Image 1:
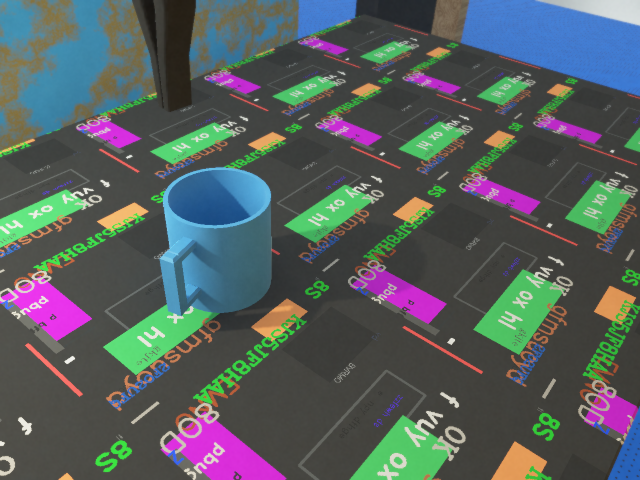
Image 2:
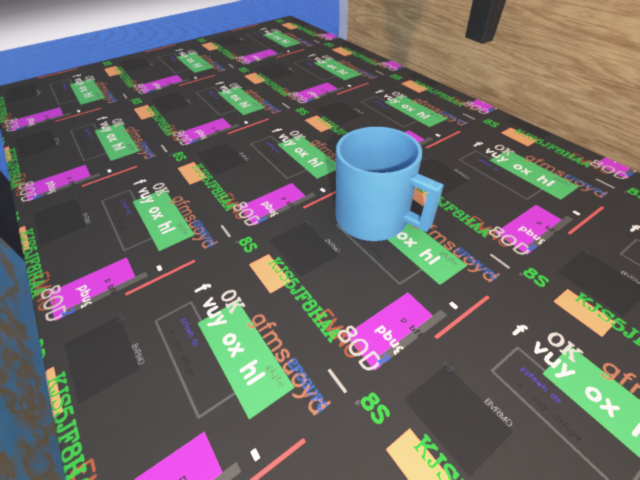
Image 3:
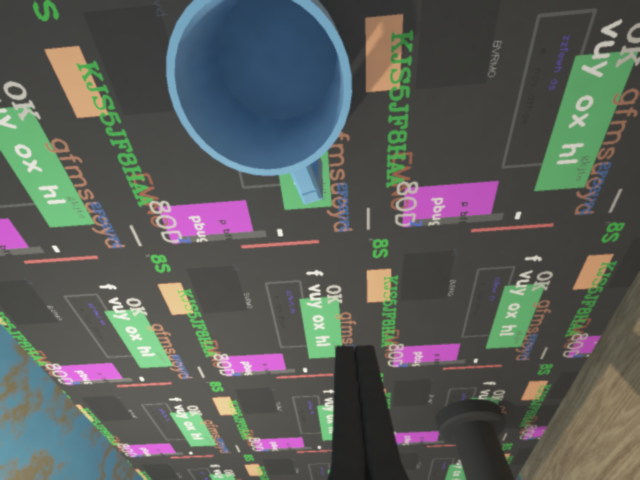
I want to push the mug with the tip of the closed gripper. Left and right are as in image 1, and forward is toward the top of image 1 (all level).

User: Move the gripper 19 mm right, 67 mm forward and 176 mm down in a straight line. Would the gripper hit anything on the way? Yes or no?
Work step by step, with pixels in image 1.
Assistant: Path of the gripper's tip: [175, 104] to [235, 260]
Height above the table: 192 mm to 16 mm
Nothing is in the way.
Answer: No
